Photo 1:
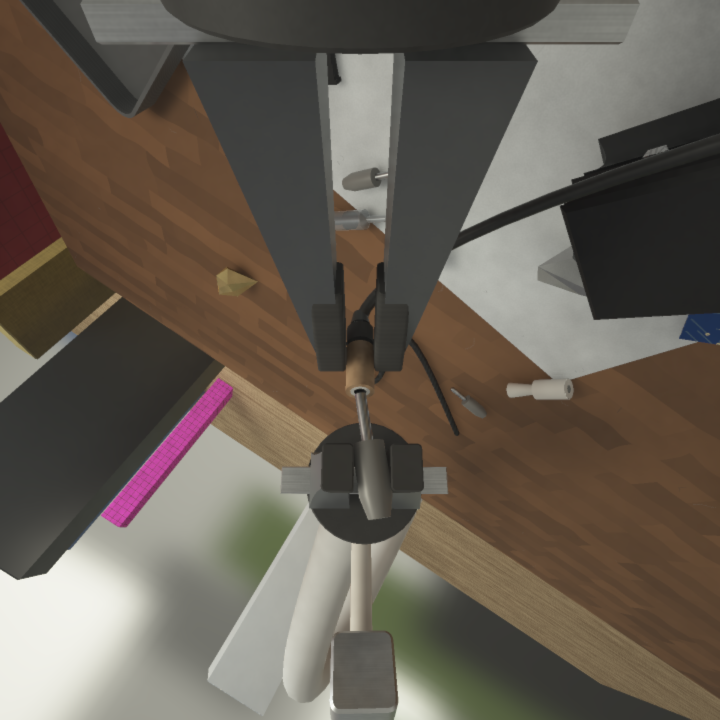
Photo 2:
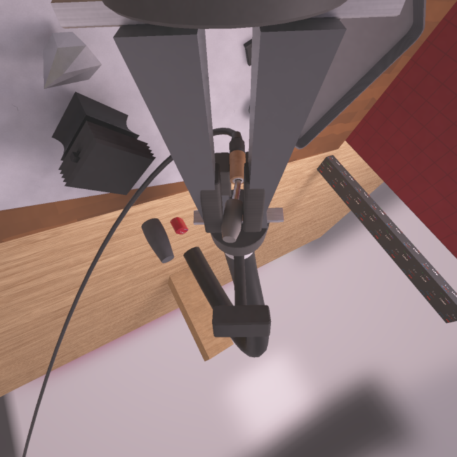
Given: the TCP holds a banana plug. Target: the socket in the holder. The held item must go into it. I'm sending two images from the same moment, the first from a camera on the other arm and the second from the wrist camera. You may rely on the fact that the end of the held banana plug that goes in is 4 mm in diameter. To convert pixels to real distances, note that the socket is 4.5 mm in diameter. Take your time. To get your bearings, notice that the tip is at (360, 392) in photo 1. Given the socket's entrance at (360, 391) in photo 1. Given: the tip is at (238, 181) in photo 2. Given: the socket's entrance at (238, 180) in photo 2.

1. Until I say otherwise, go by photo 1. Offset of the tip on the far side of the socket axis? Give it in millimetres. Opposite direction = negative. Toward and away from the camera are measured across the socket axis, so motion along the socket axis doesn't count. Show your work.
Photo 1: tip at (360, 392), socket at (360, 391)
Photo 2: tip at (238, 181), socket at (238, 180)
Let g be the gap along the axis, d the offset away from photo 1's camera, and s the offset to the right in photo 1
s ≈ 0.0 mm
In photo 1 it looks 0.4 mm out along the axis: 0.87 g + 0.5 d = 0.4
In photo 2 it looks 0.4 mm out along the axis: 0.86 g - 0.51 d - 0.01 s = 0.4
Solving: g = 0.5 mm, d = 0.0 mm
Answer: 0.0
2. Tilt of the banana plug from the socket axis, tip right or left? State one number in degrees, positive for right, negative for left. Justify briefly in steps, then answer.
Tip at (360, 392)
30 mm back along its center line: (373, 479)
If it were straight, that would be at (360, 476)
The difference has a component of 13.7 px right
At about 3.14 px/mm, that's 13.7 / 3.14 = 4.4 mm
Its tail end leans asin(4.4 / 30) = 8° that way, so its tip points left
Answer: -8
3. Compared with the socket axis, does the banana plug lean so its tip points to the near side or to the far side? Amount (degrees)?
Near side, 12°
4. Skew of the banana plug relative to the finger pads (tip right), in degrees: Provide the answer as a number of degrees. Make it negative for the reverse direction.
-8
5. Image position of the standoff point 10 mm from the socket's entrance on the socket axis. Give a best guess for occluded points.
(360, 417)
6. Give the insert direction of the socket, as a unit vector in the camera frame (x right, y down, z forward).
[0.00, -0.82, 0.57]
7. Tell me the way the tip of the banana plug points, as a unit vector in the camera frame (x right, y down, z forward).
[-0.15, -0.91, 0.38]
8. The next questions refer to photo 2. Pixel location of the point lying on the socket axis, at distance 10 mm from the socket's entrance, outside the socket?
(238, 195)
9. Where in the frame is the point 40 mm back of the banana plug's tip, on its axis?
(229, 236)
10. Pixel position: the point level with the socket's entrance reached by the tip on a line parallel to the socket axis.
(238, 180)
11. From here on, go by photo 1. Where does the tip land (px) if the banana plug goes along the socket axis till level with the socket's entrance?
(360, 391)
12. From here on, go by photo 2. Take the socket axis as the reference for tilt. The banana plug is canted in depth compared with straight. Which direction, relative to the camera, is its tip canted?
Away from the camera
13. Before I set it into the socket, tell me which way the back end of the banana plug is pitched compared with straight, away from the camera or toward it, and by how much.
Toward the camera by 12°
